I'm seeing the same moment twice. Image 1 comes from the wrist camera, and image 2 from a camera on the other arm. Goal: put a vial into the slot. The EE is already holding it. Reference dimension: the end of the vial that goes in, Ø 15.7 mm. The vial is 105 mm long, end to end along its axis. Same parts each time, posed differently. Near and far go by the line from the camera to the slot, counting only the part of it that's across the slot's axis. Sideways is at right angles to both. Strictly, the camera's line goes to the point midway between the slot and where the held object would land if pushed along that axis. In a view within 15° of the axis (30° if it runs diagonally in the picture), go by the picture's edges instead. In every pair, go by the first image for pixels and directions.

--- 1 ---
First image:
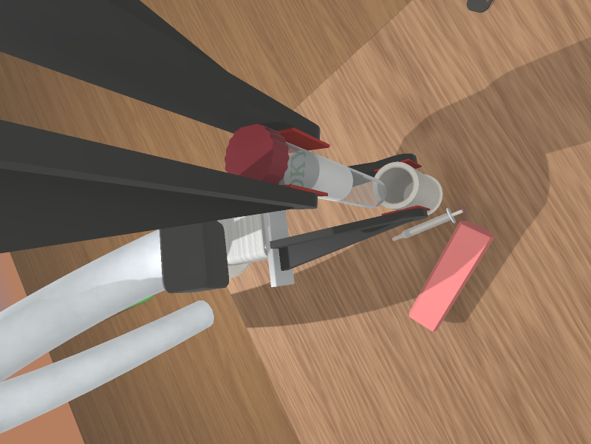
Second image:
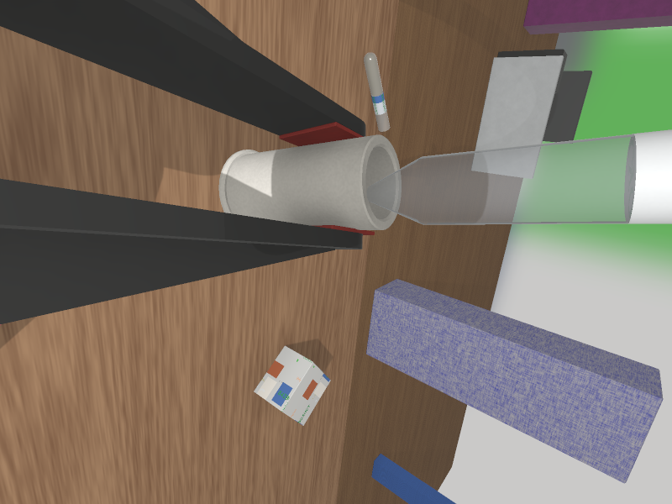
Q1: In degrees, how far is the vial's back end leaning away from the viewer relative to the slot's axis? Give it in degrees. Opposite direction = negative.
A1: 0.0
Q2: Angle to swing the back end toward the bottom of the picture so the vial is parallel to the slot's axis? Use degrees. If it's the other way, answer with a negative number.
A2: 0.0
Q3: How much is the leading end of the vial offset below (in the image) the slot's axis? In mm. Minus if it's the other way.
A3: 7.9
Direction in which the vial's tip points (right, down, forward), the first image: [0.58, 0.05, 0.81]

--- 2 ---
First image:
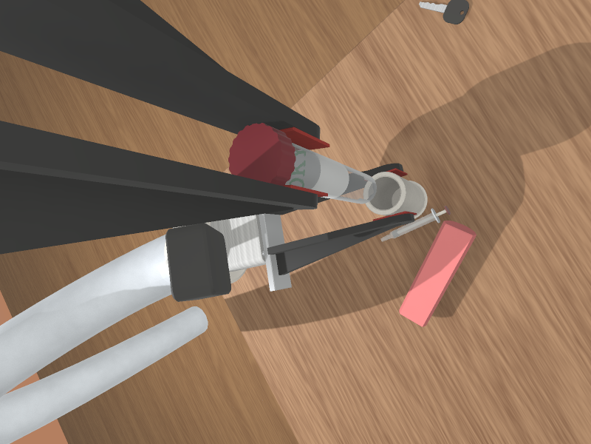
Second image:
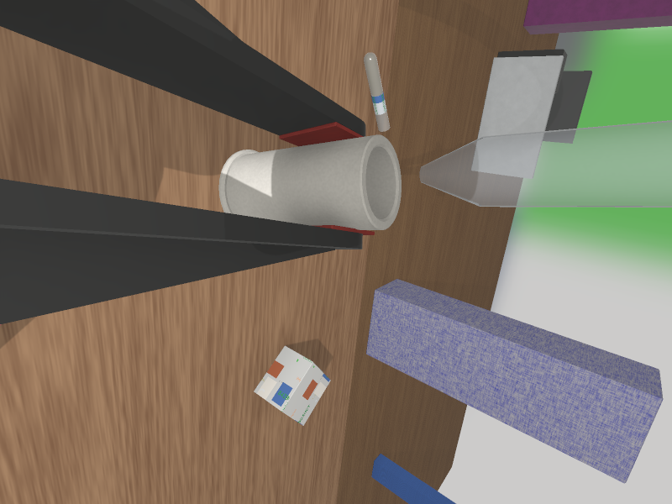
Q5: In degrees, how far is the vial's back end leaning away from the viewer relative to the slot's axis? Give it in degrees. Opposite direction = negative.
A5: -2.9
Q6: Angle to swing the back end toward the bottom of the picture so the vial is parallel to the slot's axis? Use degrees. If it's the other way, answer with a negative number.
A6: -0.2
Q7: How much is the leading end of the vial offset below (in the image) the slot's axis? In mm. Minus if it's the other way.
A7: 1.2
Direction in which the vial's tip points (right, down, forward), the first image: [0.51, 0.01, 0.86]

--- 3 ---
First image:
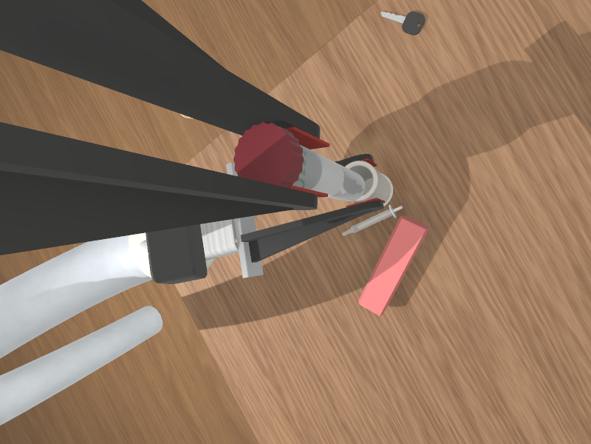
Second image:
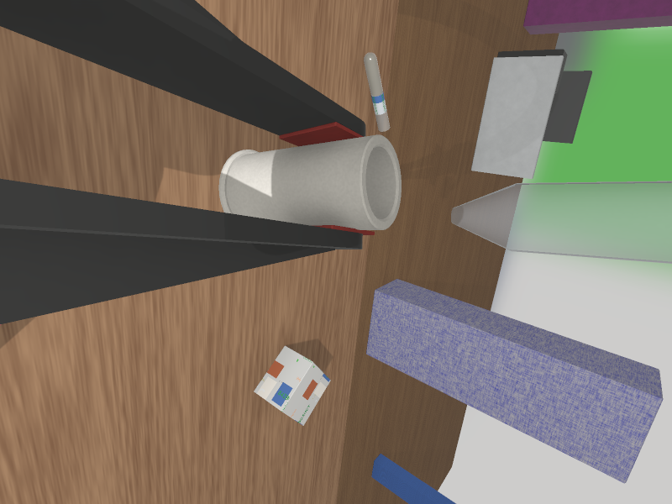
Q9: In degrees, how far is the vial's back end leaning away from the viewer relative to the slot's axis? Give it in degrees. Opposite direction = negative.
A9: -1.7
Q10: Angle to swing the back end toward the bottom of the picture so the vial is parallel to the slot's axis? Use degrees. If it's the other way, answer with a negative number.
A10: -2.5
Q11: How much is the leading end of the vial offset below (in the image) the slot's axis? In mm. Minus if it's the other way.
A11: 4.2
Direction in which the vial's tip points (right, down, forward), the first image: [0.42, -0.01, 0.91]

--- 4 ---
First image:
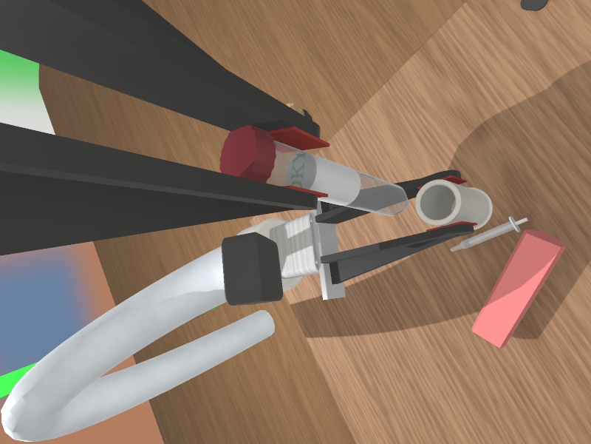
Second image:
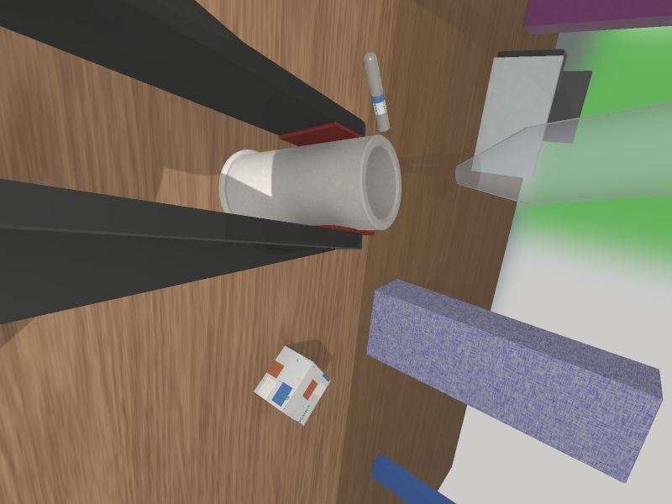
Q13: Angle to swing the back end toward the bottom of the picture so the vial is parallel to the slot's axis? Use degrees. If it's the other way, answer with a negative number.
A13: 3.1
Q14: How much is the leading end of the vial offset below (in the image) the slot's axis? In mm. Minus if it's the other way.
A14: 4.3
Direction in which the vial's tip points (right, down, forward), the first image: [0.72, 0.10, 0.69]

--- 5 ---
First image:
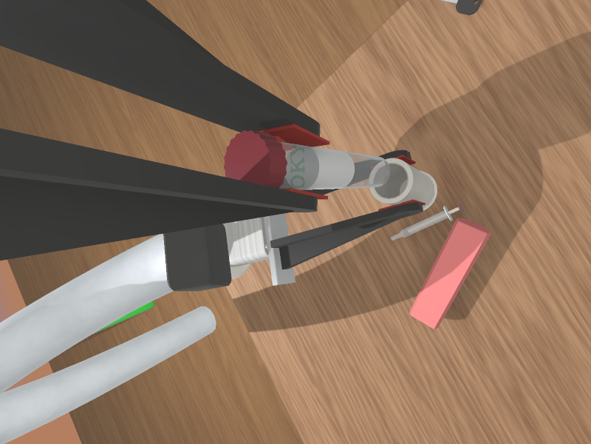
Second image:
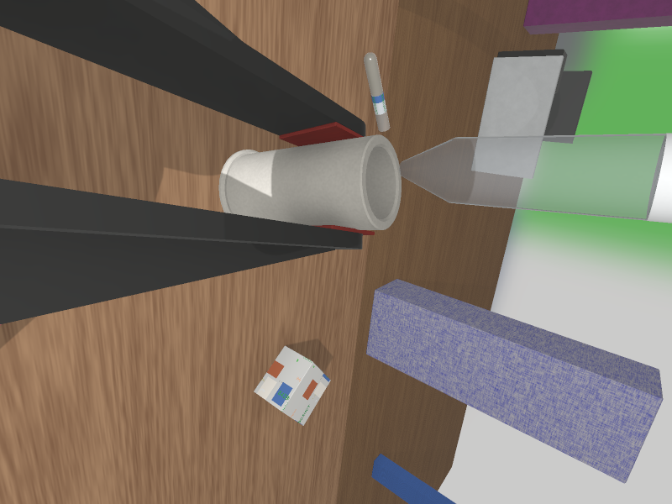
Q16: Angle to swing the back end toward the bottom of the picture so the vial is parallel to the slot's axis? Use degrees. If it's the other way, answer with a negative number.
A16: -8.3
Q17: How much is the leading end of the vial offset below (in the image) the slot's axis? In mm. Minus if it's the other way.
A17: -3.2
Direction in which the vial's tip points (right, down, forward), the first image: [0.61, -0.10, 0.79]

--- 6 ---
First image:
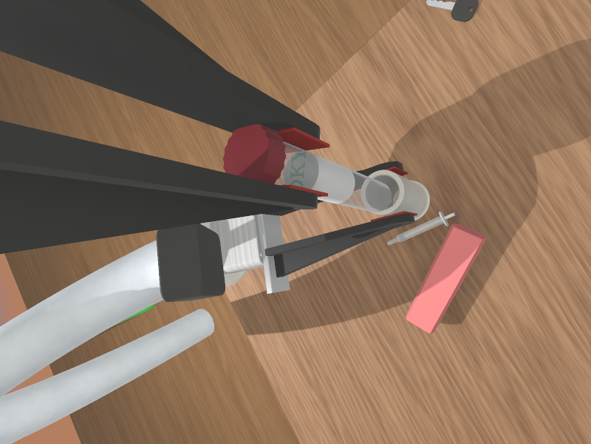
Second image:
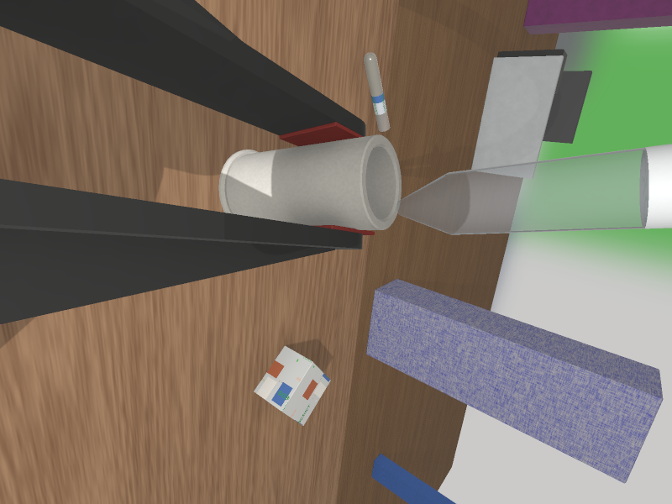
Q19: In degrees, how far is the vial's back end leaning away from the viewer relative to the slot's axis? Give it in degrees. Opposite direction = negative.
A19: 3.0
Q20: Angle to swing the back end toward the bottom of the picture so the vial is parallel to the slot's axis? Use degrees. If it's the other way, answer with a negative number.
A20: 0.7
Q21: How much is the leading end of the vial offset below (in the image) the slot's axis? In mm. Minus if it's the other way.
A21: 3.4
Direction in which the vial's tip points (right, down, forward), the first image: [0.62, 0.08, 0.78]
